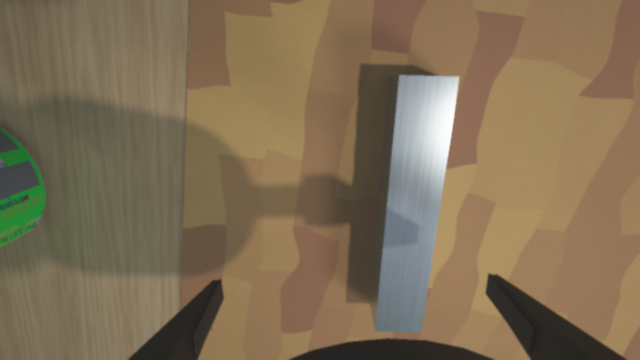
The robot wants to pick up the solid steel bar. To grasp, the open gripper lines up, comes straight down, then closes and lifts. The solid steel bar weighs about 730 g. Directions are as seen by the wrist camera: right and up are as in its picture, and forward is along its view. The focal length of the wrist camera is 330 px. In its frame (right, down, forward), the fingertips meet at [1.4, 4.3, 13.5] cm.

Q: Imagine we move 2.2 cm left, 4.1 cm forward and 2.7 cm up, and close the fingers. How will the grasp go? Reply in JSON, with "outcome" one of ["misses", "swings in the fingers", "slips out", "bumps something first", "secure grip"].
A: {"outcome": "bumps something first"}

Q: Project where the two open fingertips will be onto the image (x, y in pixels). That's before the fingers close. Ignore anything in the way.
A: [204, 213] and [406, 208]

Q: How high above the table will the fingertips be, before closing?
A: 1.5 cm

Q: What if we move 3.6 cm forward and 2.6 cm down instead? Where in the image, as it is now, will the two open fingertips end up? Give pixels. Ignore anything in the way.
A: [243, 316] and [451, 312]

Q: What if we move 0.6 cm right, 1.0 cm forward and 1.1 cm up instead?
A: [243, 257] and [489, 252]

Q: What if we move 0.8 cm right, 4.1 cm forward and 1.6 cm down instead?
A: [260, 293] and [463, 289]

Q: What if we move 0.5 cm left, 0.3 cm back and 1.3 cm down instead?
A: [208, 323] and [478, 318]

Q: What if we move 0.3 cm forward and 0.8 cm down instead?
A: [224, 305] and [483, 300]

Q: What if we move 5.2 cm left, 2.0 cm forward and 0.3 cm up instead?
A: [126, 267] and [354, 262]

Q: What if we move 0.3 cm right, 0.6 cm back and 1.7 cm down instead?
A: [225, 336] and [502, 331]
